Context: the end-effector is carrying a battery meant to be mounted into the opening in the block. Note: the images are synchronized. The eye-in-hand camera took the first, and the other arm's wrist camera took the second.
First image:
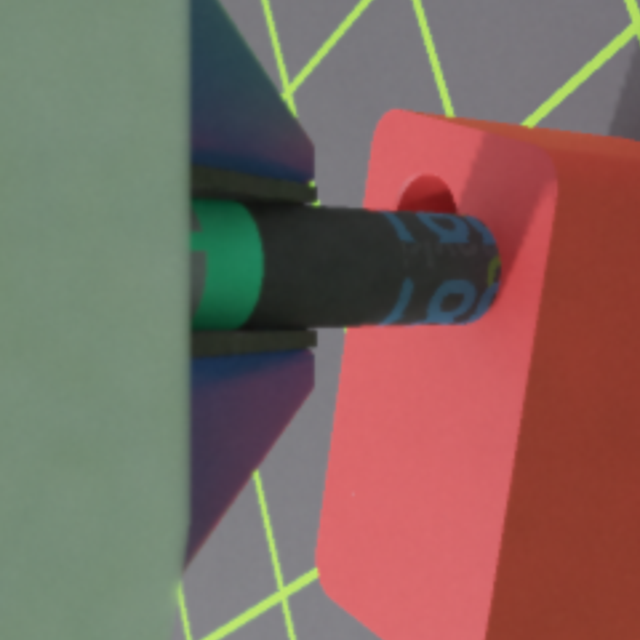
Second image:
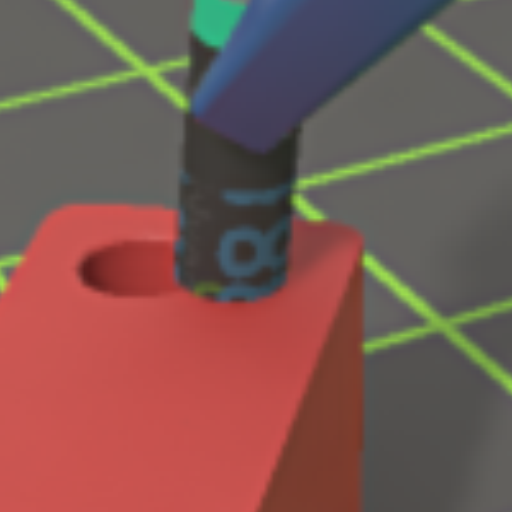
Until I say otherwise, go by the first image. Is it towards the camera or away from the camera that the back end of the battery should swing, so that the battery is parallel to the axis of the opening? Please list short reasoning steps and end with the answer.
If it were straight, the battery would be seen about 53° from end-on
It's seen about 49° from end-on
Its back end leans 53 - 49 = 4° towards the camera, so its tip points away from the camera
Answer: Away
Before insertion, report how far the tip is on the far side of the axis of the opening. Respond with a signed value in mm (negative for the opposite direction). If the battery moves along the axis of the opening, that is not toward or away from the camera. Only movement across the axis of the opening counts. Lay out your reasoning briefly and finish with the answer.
The first image: tip at (466, 269), opening at (422, 231)
The second image: tip at (230, 277), opening at (141, 265)
Let g be the gap along the axis, d the offset away from the first image's camera, and s the offset downward in the first image
s ≈ 3.6 mm
In the first image it looks -4.3 mm out along the axis: 0.82 g + 0.57 d - 0.01 s = -4.3
In the second image it looks 8.0 mm across the axis (right is positive): -1.0 d - 0.06 s = 8.0
Solving: g = 0.5 mm, d = -8.2 mm
Answer: -8.2
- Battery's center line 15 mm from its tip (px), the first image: (334, 267)
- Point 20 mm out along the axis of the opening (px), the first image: (234, 222)
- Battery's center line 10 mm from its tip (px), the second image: (238, 181)
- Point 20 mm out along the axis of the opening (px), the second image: (137, 71)
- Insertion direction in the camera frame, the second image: [-0.04, 0.94, 0.34]
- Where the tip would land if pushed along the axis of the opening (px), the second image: (230, 282)
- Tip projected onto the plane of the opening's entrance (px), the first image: (471, 269)
